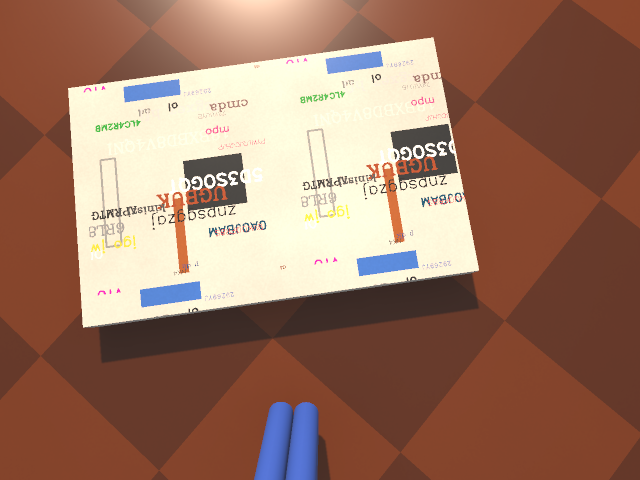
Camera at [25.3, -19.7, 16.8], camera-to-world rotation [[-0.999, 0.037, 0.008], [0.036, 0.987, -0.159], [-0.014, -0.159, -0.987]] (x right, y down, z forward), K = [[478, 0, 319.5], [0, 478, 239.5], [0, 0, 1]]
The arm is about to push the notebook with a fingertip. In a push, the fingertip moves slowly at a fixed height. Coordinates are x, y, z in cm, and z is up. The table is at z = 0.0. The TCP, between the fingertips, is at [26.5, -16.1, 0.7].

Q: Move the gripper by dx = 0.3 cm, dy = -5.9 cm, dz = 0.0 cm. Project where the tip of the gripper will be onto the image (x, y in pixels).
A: [279, 249]

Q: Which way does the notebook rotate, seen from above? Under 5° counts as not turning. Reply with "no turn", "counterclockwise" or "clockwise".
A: no turn
